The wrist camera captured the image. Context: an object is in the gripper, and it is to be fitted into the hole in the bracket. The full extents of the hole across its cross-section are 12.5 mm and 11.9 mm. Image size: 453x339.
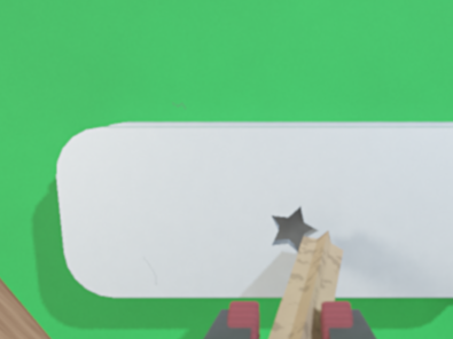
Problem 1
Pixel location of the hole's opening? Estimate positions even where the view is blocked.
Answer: [292, 230]
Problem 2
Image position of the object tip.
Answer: [321, 248]
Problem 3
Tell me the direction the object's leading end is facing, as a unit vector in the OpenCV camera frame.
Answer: [0.14, -0.43, 0.89]
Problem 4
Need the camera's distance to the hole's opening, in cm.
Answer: 16.8 cm
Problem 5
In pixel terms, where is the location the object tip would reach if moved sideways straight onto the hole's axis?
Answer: [292, 237]
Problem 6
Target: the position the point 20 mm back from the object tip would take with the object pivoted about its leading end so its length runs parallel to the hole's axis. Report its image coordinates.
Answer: [325, 270]
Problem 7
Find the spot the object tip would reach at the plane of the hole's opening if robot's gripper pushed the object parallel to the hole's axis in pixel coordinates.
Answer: [320, 241]
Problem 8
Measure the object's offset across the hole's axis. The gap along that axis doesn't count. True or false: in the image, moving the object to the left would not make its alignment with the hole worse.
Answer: True
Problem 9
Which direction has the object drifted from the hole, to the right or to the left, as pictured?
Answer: It has drifted to the right.
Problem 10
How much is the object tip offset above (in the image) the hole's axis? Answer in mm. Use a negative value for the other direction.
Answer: -2.7
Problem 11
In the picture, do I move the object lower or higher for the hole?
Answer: Move it higher in the picture.
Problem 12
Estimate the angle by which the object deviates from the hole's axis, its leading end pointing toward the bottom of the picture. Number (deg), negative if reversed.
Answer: -9
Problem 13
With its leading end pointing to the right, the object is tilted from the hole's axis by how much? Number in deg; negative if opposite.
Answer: +8
